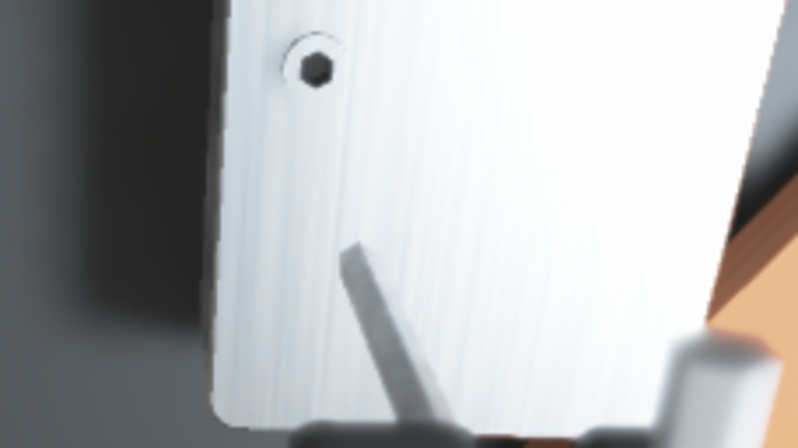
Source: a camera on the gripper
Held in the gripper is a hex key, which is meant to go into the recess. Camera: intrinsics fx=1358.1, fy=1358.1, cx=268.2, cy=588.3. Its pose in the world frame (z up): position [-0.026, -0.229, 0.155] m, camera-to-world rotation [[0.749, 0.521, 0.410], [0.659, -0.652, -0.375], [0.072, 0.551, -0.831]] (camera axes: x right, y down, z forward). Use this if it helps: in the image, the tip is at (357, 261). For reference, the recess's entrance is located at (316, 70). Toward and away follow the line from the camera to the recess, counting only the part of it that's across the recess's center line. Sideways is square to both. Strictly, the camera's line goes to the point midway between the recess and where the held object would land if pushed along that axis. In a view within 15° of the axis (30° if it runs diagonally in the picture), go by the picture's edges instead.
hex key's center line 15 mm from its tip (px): (393, 345)
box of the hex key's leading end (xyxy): [338, 241, 376, 280]
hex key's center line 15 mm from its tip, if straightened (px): (385, 339)
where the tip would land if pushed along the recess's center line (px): (311, 134)
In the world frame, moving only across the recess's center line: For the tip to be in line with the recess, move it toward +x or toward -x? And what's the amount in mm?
-x, 3.7 mm
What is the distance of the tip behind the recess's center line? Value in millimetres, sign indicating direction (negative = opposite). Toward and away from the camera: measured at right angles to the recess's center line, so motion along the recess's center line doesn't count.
5.4
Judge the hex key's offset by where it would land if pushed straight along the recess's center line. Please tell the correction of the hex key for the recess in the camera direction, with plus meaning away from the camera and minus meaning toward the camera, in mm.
-5.4 mm
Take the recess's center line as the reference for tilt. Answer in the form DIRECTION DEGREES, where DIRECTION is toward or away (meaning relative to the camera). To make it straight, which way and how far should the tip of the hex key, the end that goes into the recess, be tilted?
away 2
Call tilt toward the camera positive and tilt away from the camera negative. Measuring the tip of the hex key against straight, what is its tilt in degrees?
+2°
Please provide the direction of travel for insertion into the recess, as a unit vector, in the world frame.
[0.00, 0.00, -1.00]
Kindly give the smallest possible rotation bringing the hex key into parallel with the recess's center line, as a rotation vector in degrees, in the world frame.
[0, -3, 0]
